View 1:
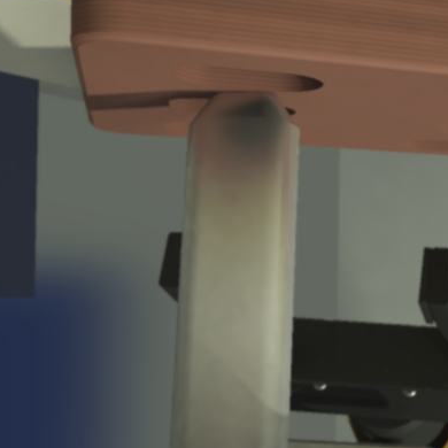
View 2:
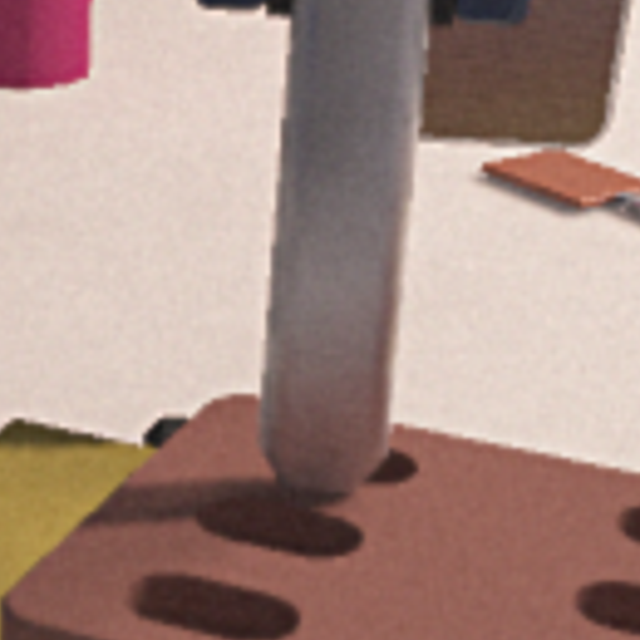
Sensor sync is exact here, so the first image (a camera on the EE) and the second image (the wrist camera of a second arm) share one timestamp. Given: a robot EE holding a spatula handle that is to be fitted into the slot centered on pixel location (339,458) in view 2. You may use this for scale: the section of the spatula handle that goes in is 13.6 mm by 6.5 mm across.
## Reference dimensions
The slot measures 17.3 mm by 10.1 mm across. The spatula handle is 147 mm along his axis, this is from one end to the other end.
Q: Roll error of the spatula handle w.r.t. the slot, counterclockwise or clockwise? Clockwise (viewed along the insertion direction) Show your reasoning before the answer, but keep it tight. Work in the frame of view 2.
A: Across its leading end, its midline runs from (279, 482) to (358, 487)
Matched to the slot, that would run from (282, 478) to (356, 491)
So it's rolled about 21° counterclockwise
Final answer: counterclockwise

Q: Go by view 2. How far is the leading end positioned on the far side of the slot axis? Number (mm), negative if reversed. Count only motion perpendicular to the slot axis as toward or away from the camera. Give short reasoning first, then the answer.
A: View 2: leading end at (319, 485), slot at (339, 458)
View 1: leading end at (245, 98), slot at (249, 79)
Let g be the gap along the axis, d the offset away from view 2's camera, and s the offset to the right in view 2
s ≈ -1.9 mm
In view 2 it looks -3.0 mm out along the axis: 0.91 g + 0.42 d = -3.0
In view 1 it looks 2.3 mm out along the axis: 0.98 g - 0.21 d - 0.04 s = 2.3
Solving: g = 0.5 mm, d = -8.2 mm
Final answer: -8.2

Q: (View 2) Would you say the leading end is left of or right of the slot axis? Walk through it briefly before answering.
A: Leading end at (319, 485), slot at (339, 458)
Gap along the axis ≈ 0.5 mm
Pushed straight in, it lands at (318, 489)
Its miss has a component of 17.7 px left
Scale that way ≈ 9.5 px/mm
Offset = 17.7 / 9.5 = 1.9 mm
Final answer: left

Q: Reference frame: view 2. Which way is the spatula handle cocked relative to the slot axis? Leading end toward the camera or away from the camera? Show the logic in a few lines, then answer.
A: If it were straight, the spatula handle would be seen about 64° from end-on
It's seen about 74° from end-on
Its back end leans 74 - 64 = 10° away from the camera, so its leading end points toward the camera
Final answer: toward
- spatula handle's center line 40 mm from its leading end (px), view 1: (230, 421)
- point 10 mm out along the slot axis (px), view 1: (248, 165)
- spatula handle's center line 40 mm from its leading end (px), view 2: (352, 97)
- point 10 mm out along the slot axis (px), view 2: (346, 372)
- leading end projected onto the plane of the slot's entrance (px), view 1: (245, 94)

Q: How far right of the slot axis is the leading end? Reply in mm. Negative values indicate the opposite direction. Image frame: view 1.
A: -0.4
